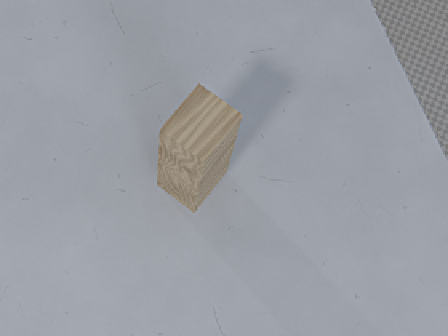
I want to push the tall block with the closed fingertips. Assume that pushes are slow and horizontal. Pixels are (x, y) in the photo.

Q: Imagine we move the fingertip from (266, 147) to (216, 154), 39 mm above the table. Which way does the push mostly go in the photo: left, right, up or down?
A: left

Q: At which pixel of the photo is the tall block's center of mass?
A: (196, 152)

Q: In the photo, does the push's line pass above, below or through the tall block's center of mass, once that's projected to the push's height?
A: Through it

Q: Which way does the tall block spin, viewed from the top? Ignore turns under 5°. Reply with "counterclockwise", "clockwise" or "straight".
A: straight
